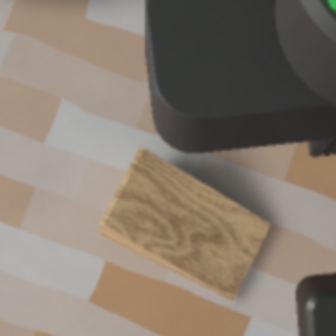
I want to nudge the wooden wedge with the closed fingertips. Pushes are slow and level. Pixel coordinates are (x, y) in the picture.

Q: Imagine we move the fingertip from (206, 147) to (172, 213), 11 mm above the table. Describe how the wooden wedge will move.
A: It slides along with almost no turn.
